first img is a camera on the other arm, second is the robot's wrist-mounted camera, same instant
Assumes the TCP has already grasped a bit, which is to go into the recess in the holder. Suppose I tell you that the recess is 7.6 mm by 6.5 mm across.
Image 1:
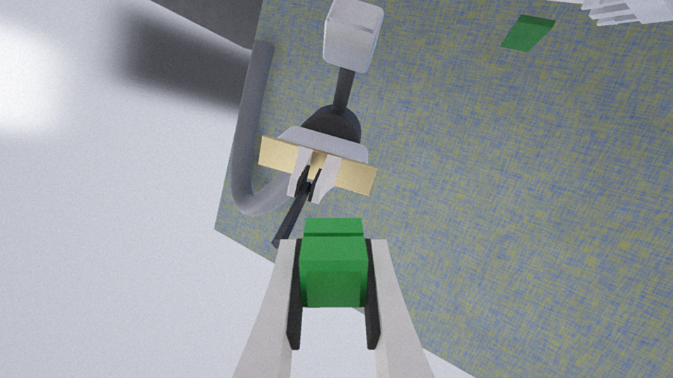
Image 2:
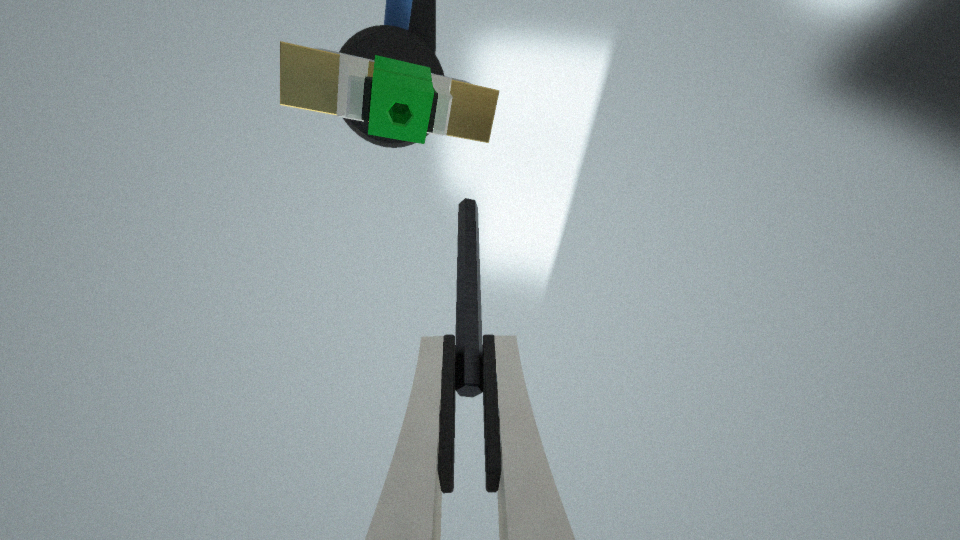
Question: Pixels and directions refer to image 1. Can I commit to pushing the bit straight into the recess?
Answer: Not yet. Swing the bit's back end 7 degrees left, pivoting on its leading end. Shift the bit 21.0 mm right and 21.2 mm toward the camera. Then slide it straight in.

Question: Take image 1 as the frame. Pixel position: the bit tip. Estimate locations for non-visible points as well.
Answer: x=278, y=244

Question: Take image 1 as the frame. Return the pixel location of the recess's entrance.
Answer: x=333, y=238

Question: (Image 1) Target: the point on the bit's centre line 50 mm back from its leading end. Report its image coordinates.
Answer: x=302, y=196

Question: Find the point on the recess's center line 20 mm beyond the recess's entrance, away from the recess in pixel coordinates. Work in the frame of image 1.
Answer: x=333, y=210

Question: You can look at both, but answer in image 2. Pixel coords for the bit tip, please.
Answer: x=468, y=205

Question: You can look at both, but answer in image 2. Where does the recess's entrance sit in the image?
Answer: x=400, y=114

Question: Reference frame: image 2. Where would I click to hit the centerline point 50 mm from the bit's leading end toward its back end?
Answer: x=468, y=328

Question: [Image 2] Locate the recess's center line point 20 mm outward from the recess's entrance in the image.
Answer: x=400, y=145

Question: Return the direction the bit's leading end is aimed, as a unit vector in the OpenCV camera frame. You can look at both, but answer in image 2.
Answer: [-0.02, -0.72, 0.69]

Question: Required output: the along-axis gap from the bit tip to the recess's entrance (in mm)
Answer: 20.0 mm

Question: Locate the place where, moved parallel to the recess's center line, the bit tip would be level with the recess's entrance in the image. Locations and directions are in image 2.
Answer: x=461, y=172

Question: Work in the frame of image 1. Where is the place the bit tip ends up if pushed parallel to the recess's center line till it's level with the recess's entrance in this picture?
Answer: x=268, y=276

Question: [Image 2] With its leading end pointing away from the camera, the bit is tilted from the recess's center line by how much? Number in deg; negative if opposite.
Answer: 0
